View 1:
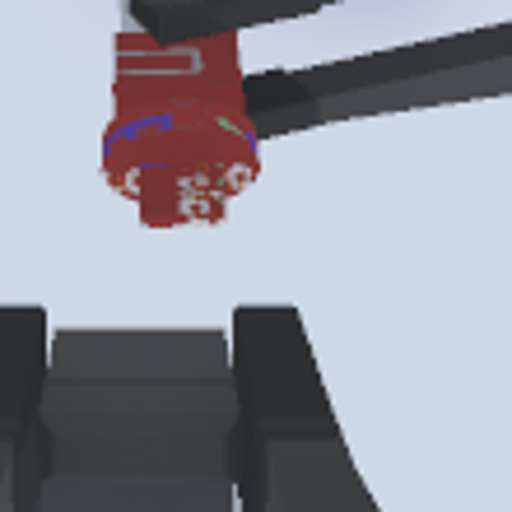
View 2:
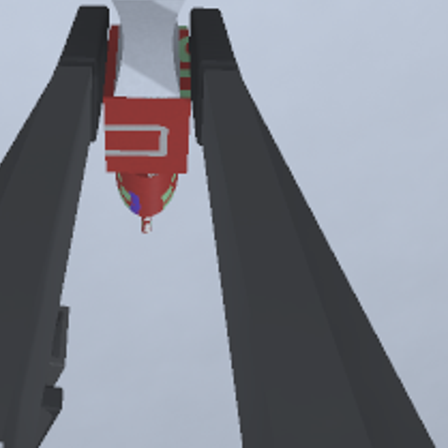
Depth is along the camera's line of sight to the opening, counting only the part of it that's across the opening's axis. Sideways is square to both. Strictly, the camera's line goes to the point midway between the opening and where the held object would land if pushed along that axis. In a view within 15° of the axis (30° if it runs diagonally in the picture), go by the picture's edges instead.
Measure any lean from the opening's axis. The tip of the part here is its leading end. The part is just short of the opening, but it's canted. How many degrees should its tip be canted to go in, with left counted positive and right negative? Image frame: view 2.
+17°

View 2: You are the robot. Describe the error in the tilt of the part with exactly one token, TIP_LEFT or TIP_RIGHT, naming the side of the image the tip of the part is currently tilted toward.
TIP_RIGHT

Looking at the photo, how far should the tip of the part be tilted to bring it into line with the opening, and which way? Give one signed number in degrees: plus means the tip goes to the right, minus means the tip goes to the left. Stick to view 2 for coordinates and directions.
-17°

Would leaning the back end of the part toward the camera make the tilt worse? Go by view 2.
Yes

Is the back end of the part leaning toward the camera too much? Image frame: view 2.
Yes

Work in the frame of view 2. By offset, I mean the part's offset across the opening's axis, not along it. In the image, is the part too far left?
No

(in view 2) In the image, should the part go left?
Yes

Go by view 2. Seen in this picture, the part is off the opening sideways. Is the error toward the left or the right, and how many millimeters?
Toward the right, 5 mm

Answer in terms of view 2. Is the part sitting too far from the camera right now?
No
